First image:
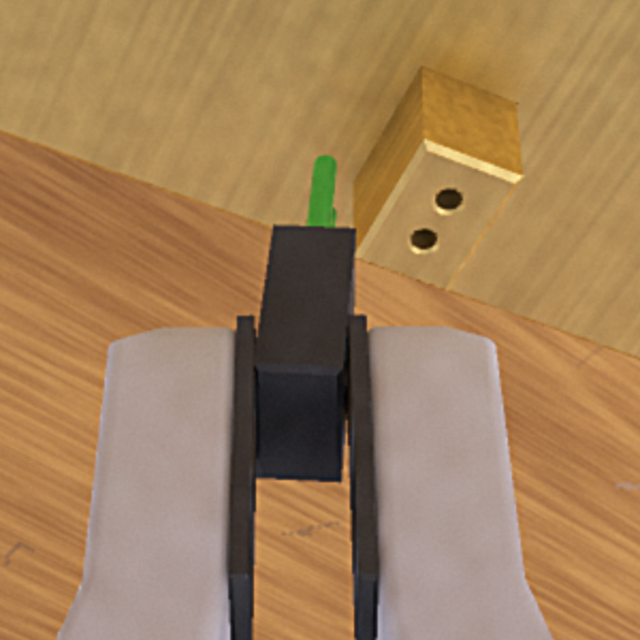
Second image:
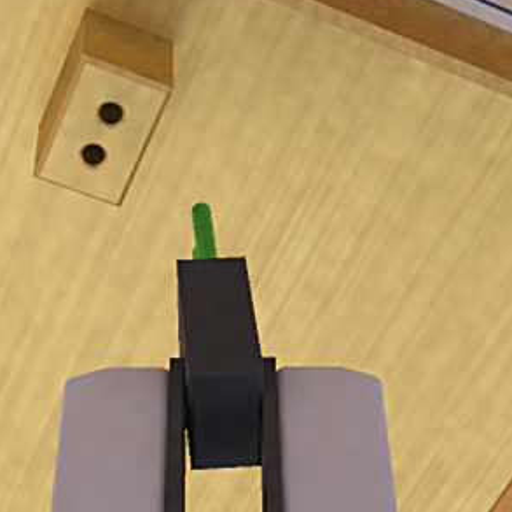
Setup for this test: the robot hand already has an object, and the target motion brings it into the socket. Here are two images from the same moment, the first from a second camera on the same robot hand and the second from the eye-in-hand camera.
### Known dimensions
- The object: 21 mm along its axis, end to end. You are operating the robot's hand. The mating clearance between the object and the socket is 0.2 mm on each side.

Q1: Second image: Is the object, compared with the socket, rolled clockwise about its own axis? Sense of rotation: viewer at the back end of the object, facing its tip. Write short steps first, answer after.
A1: Across its tip, its midline runs from [192, 232] to [210, 231]
Matched to the socket, that would run from [192, 228] to [209, 234]
So it's rolled about 24° counterclockwise
So: no
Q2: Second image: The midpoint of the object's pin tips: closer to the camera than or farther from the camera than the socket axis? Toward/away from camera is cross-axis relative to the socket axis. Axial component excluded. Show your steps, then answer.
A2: The second image: tip at [201, 231], socket at [101, 135]
The first image: tip at [325, 189], socket at [436, 221]
Let g be the gap along the axis, d the offset away from the second image's camera, and s the offset to the right in the second image
s ≈ 7.1 mm
In the second image it looks 6.2 mm out along the axis: 0.47 g + 0.88 d - 0.06 s = 6.2
In the first image it looks -2.2 mm out along the axis: 0.63 g - 0.77 d - 0.08 s = -2.2
Solving: g = 4.0 mm, d = 5.4 mm
So: farther
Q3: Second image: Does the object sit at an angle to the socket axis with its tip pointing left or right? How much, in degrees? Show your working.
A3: Tip at [201, 231]
20 mm back along its center line: [225, 414]
If it were straight, that would be at [209, 403]
The difference has a component of 16.6 px right
At about 16.32 px/mm, that's 16.6 / 16.32 = 1.0 mm
Its back end leans asin(1.0 / 20) = 3° that way, so its tip points left
So: left, 3°
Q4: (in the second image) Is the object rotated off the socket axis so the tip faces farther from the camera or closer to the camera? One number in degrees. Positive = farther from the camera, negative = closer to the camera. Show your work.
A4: If it were straight, the object would be seen about 31° from end-on
It's seen about 34° from end-on
Its back end leans 34 - 31 = 3° farther from the camera, so its tip points closer to the camera
So: -3
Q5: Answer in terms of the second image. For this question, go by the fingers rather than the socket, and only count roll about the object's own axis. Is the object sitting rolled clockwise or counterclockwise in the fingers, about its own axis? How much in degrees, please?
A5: 0°
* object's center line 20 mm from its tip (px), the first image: [299, 417]
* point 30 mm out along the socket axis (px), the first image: [450, 593]
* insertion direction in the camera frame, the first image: [0.03, -0.70, 0.71]
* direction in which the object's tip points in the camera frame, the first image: [0.08, -0.66, 0.74]
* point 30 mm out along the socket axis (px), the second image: [87, 391]
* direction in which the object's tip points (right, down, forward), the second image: [-0.08, -0.65, 0.75]
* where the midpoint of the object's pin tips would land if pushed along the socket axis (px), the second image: [200, 202]
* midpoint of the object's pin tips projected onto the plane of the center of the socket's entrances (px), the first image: [326, 148]
